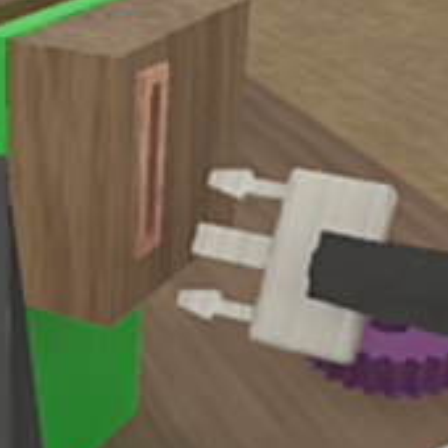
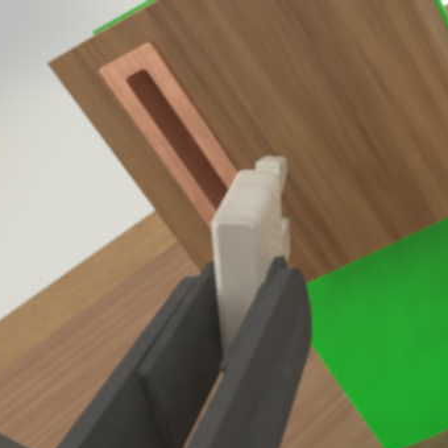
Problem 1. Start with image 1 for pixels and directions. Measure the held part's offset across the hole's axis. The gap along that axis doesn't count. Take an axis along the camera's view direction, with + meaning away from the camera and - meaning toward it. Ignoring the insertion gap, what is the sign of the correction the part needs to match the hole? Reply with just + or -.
-
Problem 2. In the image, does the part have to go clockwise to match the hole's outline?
No.
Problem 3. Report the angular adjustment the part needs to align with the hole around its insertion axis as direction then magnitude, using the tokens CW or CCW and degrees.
CCW 30
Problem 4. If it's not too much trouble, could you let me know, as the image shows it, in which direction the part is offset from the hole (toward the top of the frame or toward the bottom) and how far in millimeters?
Toward the bottom of the frame, 14.4 mm
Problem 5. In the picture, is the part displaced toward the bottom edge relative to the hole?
Yes
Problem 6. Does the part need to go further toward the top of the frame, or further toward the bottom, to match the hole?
Further toward the top
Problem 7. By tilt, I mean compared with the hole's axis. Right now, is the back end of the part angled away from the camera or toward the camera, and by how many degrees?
Away from the camera, 2 degrees
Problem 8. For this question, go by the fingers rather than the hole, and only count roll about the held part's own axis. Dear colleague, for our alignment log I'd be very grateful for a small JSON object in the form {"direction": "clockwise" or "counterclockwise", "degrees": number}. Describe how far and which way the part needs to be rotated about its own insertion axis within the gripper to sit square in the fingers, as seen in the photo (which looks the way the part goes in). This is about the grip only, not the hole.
{"direction": "counterclockwise", "degrees": 9}
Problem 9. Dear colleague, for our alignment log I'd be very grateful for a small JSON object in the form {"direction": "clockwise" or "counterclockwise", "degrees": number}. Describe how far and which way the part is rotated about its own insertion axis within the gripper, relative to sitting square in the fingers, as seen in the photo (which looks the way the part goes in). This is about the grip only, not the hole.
{"direction": "clockwise", "degrees": 9}
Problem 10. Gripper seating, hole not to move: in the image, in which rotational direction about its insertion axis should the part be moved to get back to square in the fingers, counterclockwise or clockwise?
Counterclockwise
